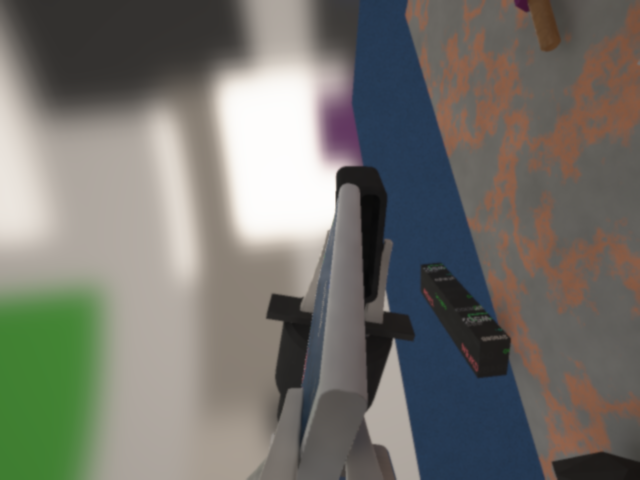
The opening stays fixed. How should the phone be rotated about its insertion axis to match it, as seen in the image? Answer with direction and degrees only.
counterclockwise 11 degrees
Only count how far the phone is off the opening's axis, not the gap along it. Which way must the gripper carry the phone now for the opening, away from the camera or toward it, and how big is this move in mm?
Away from the camera, 10 mm.
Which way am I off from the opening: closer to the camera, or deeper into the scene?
Closer to the camera.
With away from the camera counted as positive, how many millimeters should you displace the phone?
10 mm
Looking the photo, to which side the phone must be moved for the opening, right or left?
Right
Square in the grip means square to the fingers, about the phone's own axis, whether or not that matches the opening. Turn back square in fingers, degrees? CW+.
-11°
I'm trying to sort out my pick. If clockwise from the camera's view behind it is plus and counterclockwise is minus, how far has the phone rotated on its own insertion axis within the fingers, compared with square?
11°
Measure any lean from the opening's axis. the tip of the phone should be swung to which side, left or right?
left
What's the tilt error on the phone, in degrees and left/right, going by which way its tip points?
4° right
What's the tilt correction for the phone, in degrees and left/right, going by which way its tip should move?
4° left
